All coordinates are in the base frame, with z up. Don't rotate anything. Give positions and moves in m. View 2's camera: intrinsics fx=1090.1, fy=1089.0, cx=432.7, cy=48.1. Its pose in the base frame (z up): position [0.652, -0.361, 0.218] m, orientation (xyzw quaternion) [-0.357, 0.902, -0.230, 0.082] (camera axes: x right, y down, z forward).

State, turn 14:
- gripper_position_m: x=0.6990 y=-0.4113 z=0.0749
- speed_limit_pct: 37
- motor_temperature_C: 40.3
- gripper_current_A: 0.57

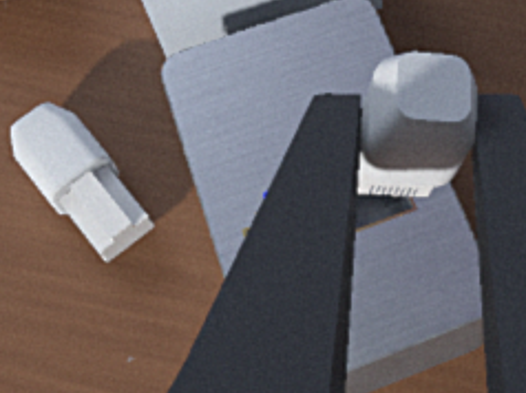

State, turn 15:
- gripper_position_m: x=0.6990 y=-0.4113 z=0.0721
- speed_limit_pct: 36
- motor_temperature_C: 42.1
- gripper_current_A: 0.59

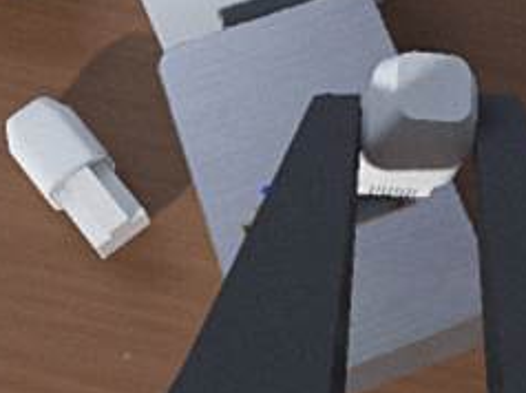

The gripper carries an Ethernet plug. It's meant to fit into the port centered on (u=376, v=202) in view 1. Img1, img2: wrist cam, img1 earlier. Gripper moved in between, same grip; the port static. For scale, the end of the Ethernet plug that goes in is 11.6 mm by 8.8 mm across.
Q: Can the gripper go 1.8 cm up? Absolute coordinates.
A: x=0.6990 y=-0.4113 z=0.0901
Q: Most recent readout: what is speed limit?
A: 36%
